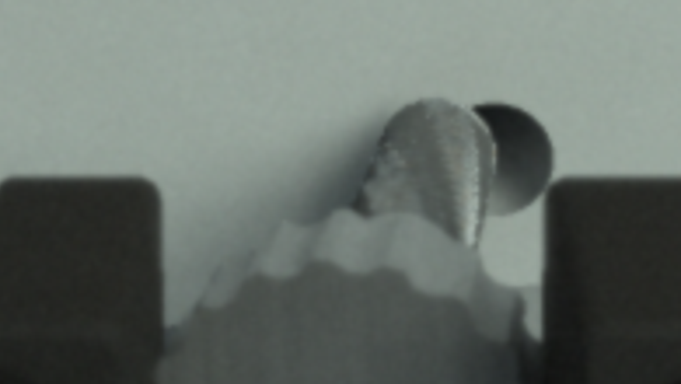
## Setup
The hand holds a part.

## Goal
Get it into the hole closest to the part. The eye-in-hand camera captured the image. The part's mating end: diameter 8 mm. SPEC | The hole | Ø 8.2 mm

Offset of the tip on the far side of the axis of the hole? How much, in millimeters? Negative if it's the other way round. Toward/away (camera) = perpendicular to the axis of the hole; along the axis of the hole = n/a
-1.7

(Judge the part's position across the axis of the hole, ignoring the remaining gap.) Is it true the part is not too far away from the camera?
Yes

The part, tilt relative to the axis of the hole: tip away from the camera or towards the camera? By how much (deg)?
5 degrees away

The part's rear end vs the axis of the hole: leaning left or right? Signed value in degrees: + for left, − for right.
7

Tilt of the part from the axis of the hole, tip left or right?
right
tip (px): (437, 152)
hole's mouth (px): (493, 160)
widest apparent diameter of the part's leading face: 116 px
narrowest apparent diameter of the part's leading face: 109 px
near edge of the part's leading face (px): (430, 97)
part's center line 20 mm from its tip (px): (403, 262)
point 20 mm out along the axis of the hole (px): (514, 291)
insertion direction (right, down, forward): [0.00, -0.22, 0.98]
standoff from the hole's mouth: 1.7 mm
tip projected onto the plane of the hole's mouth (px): (436, 143)
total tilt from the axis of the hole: 9 degrees
